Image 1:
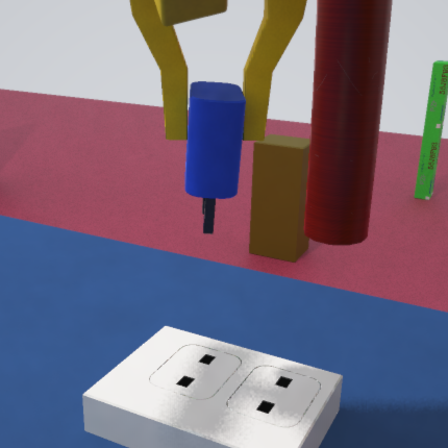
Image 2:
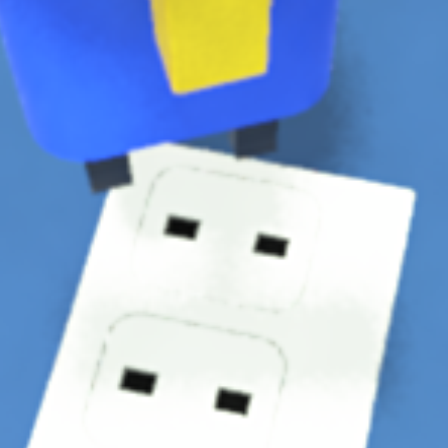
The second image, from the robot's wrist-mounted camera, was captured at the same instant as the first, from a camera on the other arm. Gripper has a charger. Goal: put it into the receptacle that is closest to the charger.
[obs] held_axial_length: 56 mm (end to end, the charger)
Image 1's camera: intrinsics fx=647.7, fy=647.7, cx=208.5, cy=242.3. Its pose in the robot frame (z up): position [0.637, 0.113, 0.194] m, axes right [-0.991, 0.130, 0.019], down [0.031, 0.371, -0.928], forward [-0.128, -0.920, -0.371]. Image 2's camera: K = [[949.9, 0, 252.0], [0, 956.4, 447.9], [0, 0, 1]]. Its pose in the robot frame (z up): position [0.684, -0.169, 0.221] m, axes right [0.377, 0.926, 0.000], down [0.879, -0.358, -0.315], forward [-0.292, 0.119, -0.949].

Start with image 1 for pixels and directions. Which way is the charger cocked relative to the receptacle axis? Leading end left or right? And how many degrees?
2.9° left
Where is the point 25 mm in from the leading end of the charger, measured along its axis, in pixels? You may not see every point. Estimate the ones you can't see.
(211, 165)
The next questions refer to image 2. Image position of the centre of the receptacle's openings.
(185, 391)
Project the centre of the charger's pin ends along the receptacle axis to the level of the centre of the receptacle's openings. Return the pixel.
(206, 370)
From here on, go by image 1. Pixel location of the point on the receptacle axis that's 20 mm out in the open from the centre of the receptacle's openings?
(197, 333)
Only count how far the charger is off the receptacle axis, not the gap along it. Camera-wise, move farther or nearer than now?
Farther
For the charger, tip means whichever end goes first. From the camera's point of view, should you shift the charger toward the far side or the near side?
The far side
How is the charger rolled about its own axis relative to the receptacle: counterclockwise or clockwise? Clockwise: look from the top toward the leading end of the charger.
Counterclockwise
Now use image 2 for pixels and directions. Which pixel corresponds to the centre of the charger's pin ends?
(182, 164)
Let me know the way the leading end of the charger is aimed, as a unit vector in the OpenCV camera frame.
[-0.02, 0.37, 0.93]
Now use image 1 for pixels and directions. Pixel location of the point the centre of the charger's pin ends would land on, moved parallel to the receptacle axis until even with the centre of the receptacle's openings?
(204, 376)
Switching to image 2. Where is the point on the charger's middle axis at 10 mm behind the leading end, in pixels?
(178, 117)
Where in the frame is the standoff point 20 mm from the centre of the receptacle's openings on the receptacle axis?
(179, 355)
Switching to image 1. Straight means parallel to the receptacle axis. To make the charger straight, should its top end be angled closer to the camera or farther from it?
It should be angled farther from the camera.
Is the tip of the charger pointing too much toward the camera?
No
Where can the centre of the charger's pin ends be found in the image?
(207, 221)
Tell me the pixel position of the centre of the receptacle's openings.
(196, 370)
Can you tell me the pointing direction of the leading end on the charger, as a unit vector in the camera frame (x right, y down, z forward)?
[-0.07, 0.91, 0.40]
